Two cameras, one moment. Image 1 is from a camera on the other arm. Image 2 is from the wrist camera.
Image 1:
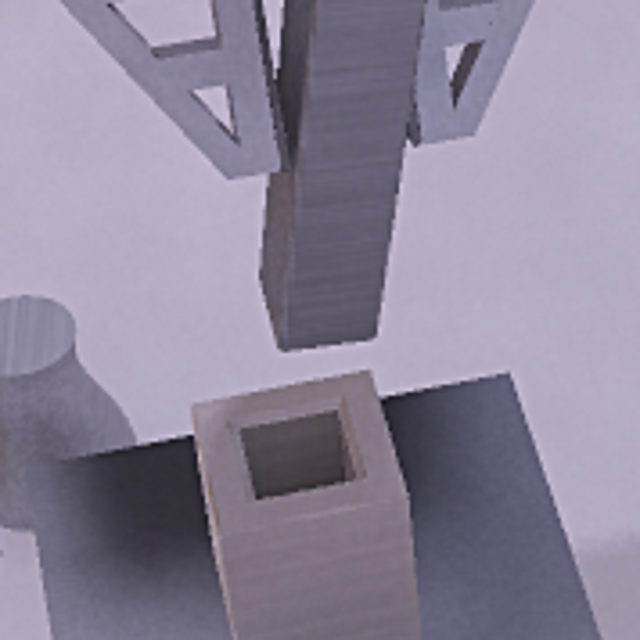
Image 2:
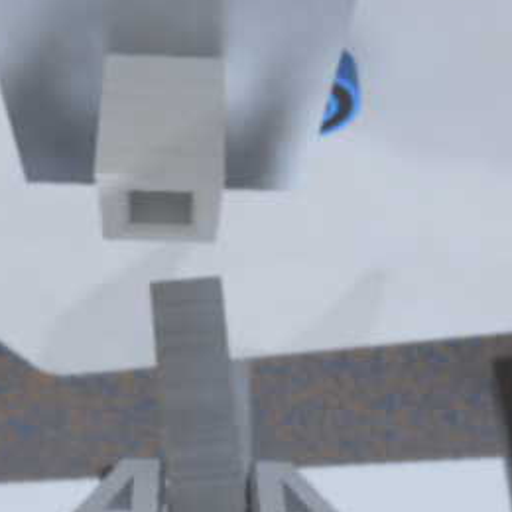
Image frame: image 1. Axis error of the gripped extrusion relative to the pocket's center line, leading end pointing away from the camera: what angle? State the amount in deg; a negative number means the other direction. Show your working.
If it were straight, the gripped extrusion would be seen about 47° from end-on
It's seen about 37° from end-on
Its rear end leans 47 - 37 = 10° towards the camera, so its leading end points away from the camera
Answer: 10
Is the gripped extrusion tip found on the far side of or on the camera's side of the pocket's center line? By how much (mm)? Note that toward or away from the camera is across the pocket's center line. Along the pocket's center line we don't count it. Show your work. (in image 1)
Image 1: leading end at (317, 305), pocket at (296, 448)
Image 2: leading end at (185, 287), pocket at (159, 212)
Let g be the gap along the axis, d the offset away from image 1's camera, and s the offset to the right in image 1
s ≈ 3.9 mm
In image 1 it looks 13.7 mm out along the axis: 0.7 g + 0.72 d - 0.01 s = 13.7
In image 2 it looks 10.6 mm out along the axis: 0.85 g - 0.53 d + 0.04 s = 10.6
Solving: g = 15.1 mm, d = 4.4 mm
Answer: 4.4 mm to the far side
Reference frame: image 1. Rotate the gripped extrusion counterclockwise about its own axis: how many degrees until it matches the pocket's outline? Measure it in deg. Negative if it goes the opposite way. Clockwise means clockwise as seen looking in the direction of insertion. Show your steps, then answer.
Across its leading end, its midline runs from (267, 312) to (367, 299)
Matched to the pocket, that would run from (267, 311) to (367, 300)
So it's rolled about 2° counterclockwise
Answer: -2
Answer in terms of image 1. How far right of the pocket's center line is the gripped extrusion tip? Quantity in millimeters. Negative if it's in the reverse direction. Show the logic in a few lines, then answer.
Leading end at (317, 305), pocket at (296, 448)
Gap along the axis ≈ 15.1 mm
Pushed straight in, it lands at (330, 412)
Its miss has a component of 38.1 px right
Scale that way ≈ 9.89 px/mm
Offset = 38.1 / 9.89 = 3.9 mm
Answer: 3.9
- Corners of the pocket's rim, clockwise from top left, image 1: (237, 422), (337, 403), (356, 473), (254, 494)
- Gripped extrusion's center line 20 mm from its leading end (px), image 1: (333, 177)
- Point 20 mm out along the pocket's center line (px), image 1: (277, 304)
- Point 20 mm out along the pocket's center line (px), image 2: (154, 329)
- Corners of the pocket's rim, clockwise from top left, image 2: (125, 193), (193, 195), (191, 230), (128, 228)
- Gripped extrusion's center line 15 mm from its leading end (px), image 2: (195, 392)
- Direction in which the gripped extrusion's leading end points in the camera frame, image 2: [-0.10, -0.96, 0.26]
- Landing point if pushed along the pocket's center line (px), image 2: (187, 199)
